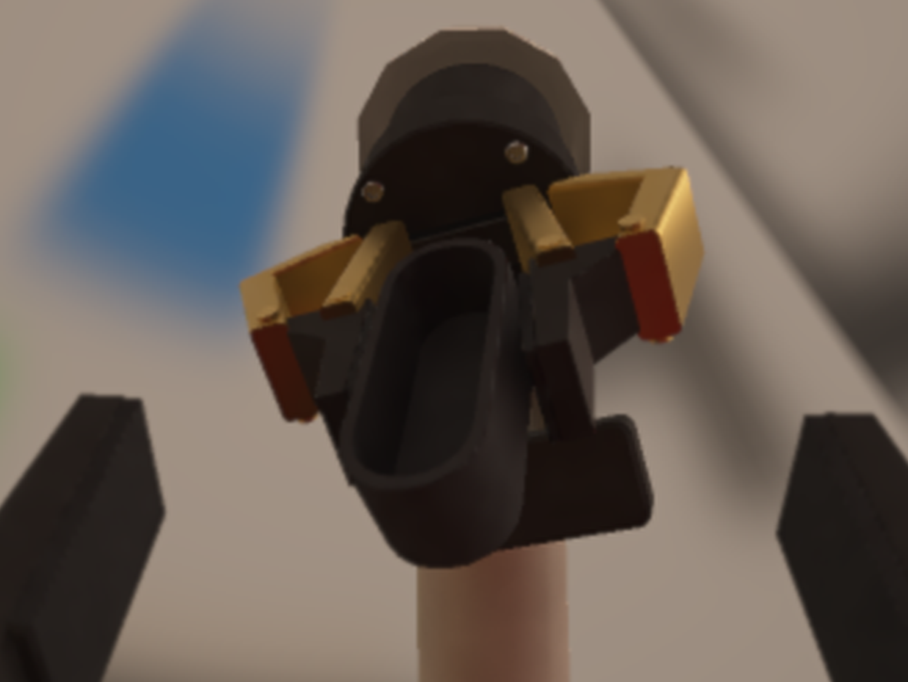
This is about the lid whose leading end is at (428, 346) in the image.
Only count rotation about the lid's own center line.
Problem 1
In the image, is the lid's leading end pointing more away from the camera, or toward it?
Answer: Toward
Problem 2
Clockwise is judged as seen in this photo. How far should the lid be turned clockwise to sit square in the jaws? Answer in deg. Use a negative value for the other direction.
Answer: -10
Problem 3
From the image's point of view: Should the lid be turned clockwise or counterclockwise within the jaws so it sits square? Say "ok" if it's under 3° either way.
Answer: Counterclockwise
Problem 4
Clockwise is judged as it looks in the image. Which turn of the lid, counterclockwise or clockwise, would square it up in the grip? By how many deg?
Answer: Counterclockwise, 10°
